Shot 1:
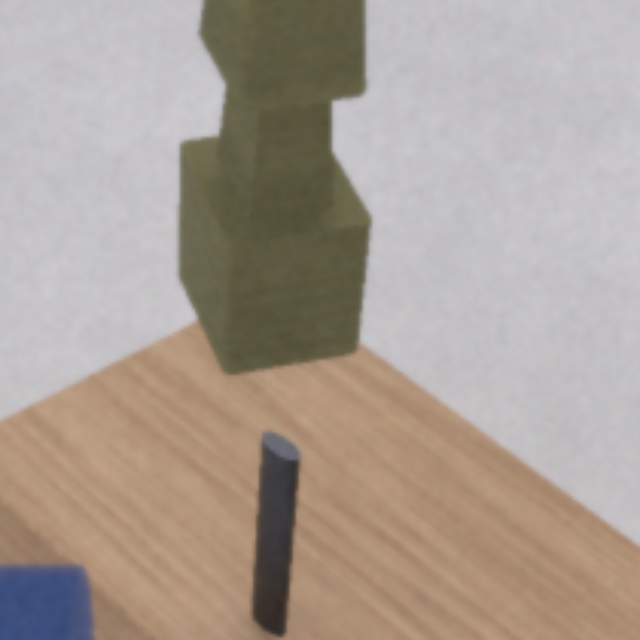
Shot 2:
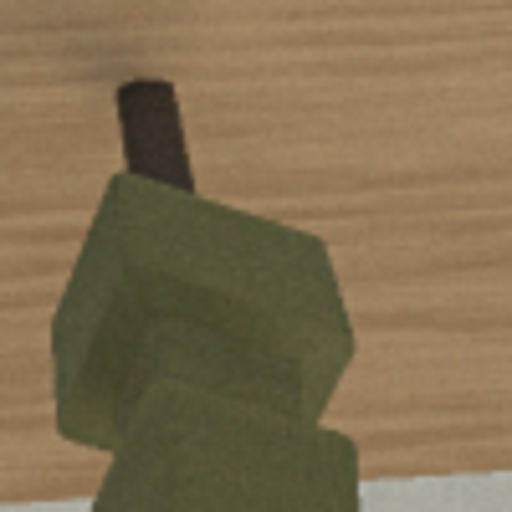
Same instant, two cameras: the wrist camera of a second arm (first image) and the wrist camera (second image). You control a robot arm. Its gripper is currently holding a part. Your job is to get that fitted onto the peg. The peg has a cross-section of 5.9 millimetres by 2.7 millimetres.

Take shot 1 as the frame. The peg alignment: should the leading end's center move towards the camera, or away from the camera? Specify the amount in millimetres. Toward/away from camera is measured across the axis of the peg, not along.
Away, 2 mm
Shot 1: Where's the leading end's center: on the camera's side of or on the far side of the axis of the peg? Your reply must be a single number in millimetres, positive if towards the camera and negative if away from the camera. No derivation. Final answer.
+2
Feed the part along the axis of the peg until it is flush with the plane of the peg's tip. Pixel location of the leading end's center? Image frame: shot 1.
x=257, y=458
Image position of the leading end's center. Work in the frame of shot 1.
x=266, y=313
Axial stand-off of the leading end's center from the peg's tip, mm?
20 mm
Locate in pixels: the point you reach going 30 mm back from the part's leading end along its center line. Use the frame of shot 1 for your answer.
x=281, y=52
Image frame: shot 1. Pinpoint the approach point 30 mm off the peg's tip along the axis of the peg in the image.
x=296, y=223
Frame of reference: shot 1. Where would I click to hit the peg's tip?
x=281, y=445
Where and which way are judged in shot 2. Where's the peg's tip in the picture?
x=166, y=217
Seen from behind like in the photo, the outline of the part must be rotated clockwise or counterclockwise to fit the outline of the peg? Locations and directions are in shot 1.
counterclockwise
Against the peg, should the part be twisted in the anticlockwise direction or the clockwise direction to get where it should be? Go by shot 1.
anticlockwise
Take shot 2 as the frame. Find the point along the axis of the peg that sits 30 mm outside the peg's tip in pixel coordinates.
x=196, y=386
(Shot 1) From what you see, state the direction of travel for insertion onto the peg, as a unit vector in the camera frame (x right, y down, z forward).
[-0.04, 0.66, 0.75]
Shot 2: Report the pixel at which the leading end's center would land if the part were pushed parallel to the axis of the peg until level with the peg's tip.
x=167, y=180
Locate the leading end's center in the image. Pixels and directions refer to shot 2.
x=186, y=286
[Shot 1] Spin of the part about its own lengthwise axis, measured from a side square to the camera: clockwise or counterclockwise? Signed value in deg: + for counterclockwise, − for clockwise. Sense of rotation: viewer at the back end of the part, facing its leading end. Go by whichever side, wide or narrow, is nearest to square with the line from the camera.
+20
